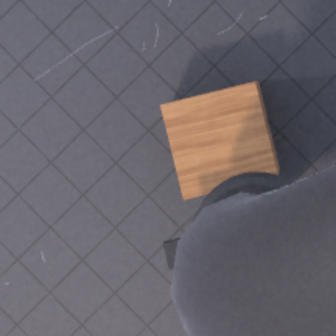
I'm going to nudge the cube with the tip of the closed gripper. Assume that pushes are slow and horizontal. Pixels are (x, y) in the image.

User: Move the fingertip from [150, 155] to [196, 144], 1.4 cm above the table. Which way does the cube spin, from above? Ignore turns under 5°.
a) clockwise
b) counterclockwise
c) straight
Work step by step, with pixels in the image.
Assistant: In the image, it goes mostly right.
The center of mass is at [222, 137].
The push's line passes through the center of mass.
Pushing right, through the center of mass, slides it with almost no turn.
Answer: c
